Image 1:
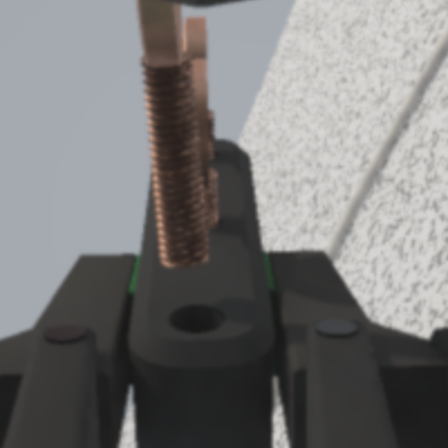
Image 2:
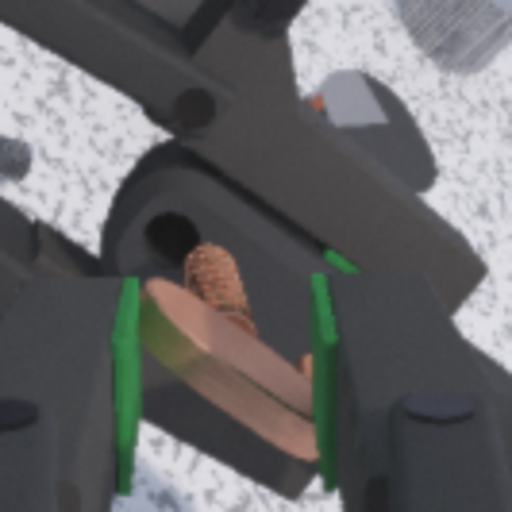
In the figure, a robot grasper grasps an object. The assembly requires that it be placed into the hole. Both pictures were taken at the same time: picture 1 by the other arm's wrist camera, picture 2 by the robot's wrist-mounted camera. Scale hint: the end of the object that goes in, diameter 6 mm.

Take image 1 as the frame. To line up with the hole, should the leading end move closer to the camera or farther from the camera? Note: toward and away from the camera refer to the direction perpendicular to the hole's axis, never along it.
Closer

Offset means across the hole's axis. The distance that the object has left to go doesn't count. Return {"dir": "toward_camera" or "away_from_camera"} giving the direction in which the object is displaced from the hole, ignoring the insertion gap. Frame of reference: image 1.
{"dir": "away_from_camera"}

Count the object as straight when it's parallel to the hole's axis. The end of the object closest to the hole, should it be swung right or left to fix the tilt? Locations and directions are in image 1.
It should be swung left.

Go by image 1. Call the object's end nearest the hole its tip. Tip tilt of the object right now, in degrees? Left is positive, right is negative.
-3.4°

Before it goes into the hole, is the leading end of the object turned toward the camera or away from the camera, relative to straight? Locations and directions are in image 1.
toward

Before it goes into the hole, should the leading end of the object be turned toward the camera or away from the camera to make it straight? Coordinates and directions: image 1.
away

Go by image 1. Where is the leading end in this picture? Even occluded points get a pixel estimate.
(185, 259)

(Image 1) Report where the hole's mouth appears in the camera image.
(196, 318)

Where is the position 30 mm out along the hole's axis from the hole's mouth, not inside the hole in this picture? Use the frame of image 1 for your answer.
(190, 69)

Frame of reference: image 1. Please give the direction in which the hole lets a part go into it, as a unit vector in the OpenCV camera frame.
[0.01, 0.91, 0.41]

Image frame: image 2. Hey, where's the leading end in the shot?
(208, 269)

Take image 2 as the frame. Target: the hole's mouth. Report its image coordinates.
(170, 241)

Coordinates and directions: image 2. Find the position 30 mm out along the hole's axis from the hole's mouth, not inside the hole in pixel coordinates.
(156, 324)

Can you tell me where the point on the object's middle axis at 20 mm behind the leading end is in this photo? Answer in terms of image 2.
(223, 326)

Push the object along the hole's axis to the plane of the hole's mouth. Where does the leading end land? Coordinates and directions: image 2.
(209, 256)

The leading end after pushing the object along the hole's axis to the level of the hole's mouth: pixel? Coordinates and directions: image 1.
(186, 300)

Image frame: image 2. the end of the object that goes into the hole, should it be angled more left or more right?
right

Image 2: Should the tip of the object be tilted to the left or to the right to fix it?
The tip should be tilted to the right.
